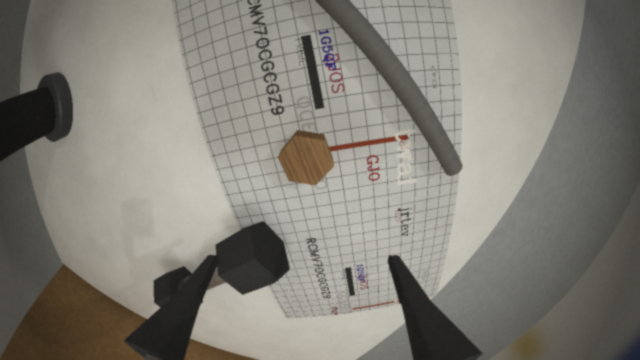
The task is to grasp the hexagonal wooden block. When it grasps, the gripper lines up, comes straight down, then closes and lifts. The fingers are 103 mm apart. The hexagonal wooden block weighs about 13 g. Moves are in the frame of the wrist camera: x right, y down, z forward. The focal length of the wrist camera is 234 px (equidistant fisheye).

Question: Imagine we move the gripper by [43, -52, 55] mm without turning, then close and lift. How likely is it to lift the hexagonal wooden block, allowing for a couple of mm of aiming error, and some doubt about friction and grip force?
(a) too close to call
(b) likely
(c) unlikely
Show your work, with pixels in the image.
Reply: Open fingertips: [294, 175] and [418, 173]
Their height above the table: 13 mm
Way in: a finger hits the hexagonal wooden block at [293, 180].
Answer: c

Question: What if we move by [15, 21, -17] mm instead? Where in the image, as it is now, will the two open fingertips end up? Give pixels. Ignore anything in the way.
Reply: [235, 303] and [418, 299]

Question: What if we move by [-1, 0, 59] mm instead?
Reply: [244, 236] and [366, 235]
